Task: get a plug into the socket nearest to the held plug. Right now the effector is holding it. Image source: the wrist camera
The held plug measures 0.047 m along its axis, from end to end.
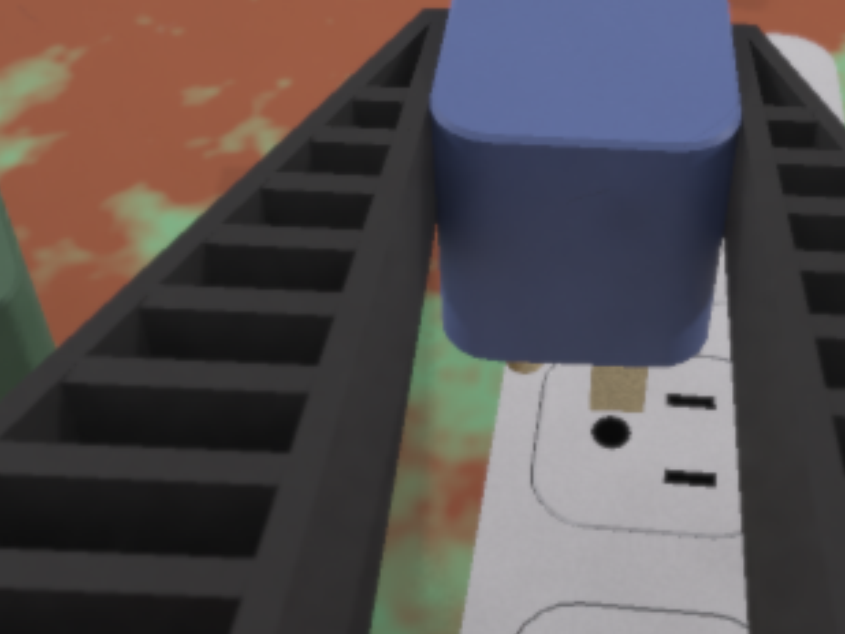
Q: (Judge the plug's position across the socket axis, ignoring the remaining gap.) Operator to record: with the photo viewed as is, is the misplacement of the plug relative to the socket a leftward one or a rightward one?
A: Leftward

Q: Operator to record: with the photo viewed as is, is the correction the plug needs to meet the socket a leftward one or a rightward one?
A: Rightward

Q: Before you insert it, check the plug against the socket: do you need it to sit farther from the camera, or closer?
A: Farther

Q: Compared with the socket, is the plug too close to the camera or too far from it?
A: Too close

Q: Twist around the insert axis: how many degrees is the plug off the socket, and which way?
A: 3°, counterclockwise

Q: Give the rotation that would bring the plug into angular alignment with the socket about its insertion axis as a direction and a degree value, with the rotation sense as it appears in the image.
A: clockwise 3 deg
